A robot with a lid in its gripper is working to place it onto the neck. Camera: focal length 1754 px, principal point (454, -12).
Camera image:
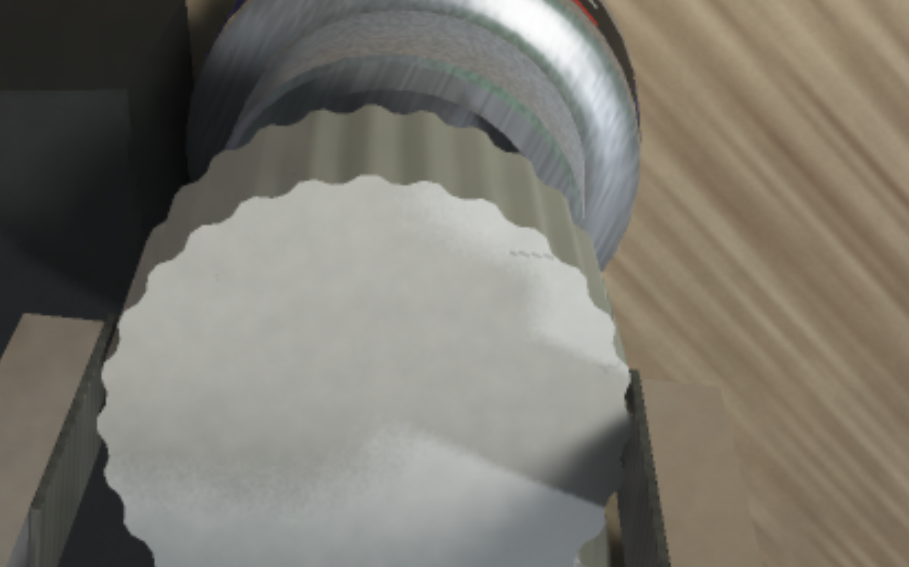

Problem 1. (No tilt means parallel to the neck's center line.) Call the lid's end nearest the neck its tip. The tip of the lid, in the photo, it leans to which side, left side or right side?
left
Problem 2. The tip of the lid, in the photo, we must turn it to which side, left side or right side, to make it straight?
right
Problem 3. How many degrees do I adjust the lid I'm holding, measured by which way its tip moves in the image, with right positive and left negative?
5°
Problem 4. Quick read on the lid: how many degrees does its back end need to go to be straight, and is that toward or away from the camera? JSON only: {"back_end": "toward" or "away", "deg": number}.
{"back_end": "away", "deg": 6}
